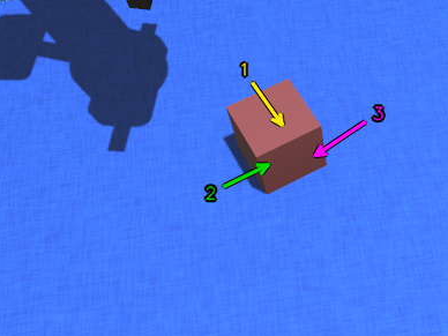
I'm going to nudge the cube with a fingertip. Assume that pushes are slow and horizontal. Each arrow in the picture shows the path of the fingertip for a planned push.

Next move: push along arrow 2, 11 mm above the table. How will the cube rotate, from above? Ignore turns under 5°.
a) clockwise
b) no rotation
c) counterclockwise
c
